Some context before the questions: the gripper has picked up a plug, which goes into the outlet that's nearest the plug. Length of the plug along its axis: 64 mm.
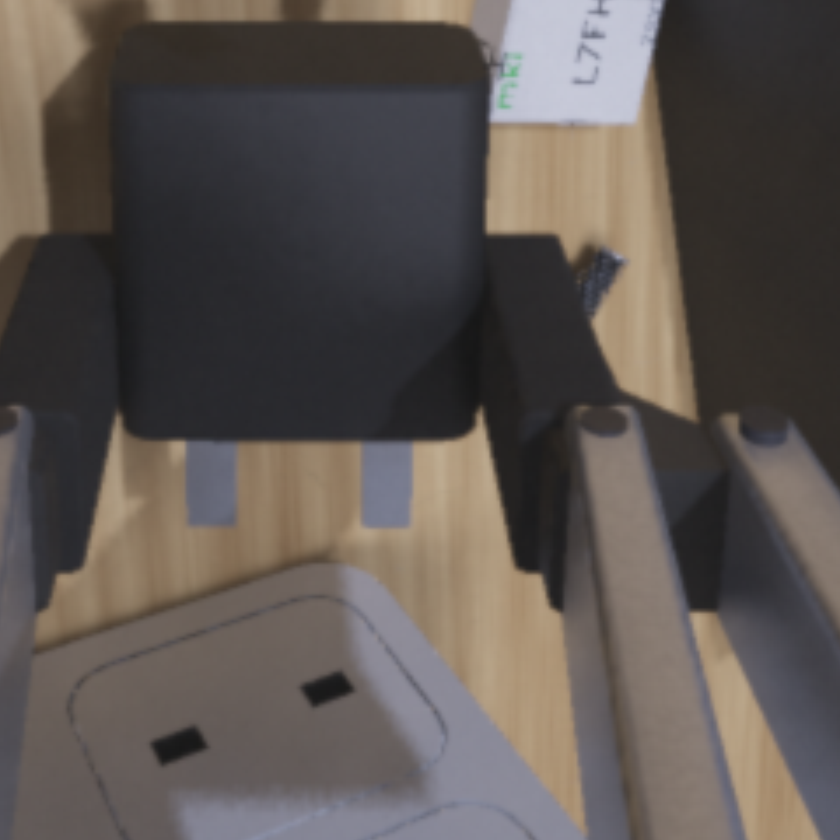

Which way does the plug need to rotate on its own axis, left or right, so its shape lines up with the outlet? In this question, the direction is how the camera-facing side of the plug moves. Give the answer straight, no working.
Right
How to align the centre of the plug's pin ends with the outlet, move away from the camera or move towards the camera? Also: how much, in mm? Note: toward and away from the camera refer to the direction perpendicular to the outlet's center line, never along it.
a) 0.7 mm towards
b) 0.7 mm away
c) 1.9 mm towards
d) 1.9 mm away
d
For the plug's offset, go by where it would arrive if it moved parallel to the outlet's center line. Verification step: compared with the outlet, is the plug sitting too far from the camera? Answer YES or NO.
NO
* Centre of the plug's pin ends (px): (299, 519)
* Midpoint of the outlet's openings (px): (254, 716)
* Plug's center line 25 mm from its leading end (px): (299, 347)
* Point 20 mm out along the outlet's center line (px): (253, 590)
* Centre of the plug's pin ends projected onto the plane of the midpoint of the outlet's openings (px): (299, 726)
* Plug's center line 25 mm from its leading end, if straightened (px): (299, 345)
